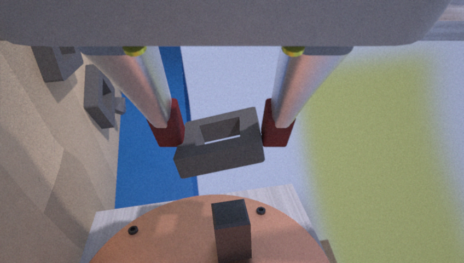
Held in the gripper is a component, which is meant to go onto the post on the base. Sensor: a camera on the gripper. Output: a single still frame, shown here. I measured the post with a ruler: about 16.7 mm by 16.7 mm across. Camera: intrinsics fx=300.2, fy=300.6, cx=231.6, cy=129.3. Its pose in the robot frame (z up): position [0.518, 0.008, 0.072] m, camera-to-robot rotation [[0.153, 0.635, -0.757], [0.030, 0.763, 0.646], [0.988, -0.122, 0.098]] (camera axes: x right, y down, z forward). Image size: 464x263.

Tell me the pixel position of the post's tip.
[229, 211]

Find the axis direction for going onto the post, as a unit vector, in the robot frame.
[0.16, 0.99, 0.00]

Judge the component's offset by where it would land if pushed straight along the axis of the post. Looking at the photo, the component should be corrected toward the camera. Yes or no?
Yes

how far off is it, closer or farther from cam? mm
farther, 4 mm

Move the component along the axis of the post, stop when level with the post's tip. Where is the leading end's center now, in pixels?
[228, 206]

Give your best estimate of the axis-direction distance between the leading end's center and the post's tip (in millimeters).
34 mm

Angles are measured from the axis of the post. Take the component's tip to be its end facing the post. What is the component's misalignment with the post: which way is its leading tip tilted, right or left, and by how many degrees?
Right, 11 degrees

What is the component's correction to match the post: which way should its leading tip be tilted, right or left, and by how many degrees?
Left, 11 degrees

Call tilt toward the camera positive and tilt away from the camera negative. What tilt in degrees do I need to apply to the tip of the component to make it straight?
-5°

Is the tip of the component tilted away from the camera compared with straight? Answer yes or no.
no

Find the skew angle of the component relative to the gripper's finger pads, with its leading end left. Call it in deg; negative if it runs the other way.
-14

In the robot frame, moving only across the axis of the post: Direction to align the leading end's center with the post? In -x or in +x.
+x

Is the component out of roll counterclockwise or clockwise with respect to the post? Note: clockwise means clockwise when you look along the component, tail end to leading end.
Clockwise

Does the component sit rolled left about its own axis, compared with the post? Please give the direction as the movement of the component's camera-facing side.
Yes

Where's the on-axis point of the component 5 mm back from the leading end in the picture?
[220, 138]

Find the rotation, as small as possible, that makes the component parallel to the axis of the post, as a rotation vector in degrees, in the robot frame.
[-10, 2, 6]
